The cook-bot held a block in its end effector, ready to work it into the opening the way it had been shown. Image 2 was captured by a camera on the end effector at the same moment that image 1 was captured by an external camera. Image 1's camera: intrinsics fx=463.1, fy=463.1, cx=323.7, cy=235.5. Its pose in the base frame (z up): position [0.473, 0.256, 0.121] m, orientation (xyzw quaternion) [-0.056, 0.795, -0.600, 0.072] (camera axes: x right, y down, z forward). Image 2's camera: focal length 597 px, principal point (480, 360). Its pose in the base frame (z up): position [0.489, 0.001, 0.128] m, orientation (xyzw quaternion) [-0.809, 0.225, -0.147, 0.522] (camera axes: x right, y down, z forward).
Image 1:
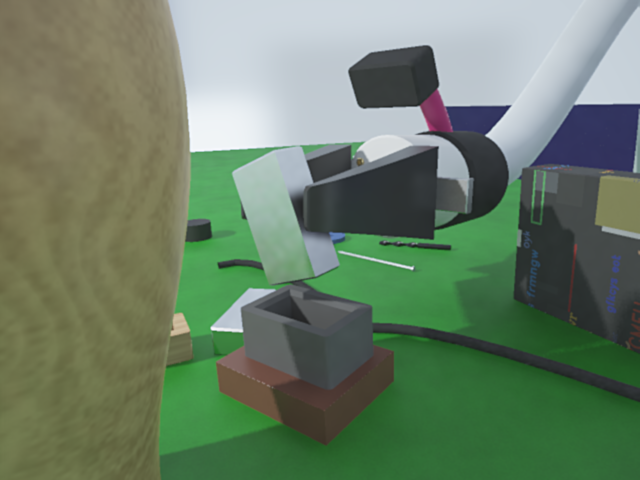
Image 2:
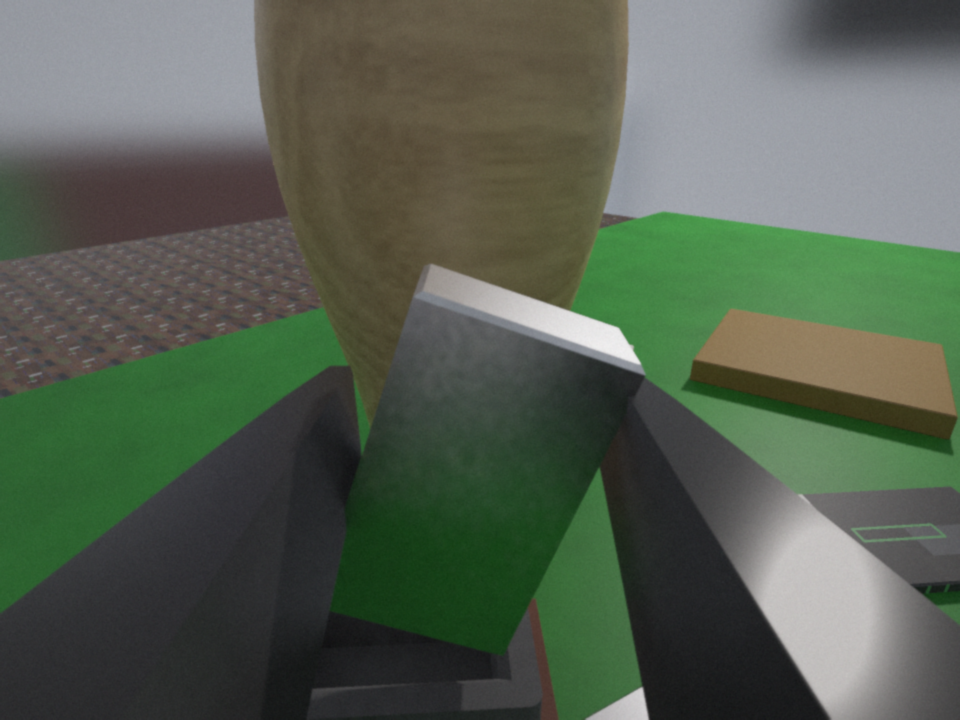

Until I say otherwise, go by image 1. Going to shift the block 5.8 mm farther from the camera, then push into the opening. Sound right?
No. That move goes the wrong way. Tilt the block's upper end 14° right and 13° closer to the camera, pivoting on its tip. Turn it 4° counterclockwise, as seen from its upper end. Shift the block 5.8 mm closer to the camera. Then push it straight in.
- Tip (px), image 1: (304, 277)
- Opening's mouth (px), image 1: (305, 307)
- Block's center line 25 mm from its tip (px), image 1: (286, 222)
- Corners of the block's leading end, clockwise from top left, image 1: (272, 285), (293, 276), (337, 268), (316, 278)
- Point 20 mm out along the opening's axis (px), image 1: (302, 263)
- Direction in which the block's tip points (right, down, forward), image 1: [0.31, 0.95, 0.06]
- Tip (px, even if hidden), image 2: (413, 598)
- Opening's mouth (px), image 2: (397, 627)
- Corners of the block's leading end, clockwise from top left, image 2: (338, 547), (494, 590), (496, 653), (318, 607)
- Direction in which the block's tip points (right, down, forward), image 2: [-0.33, 0.87, 0.37]
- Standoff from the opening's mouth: 11.6 mm
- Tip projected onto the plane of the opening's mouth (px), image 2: (416, 647)
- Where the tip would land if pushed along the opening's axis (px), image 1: (305, 301)
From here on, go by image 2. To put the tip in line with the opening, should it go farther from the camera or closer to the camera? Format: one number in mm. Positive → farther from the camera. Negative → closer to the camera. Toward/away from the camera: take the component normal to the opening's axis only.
4.9
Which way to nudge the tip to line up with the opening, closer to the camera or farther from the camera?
Farther
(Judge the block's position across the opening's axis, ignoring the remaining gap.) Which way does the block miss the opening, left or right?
right
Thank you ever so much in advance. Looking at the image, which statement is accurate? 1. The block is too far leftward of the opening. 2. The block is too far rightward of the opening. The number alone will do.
2
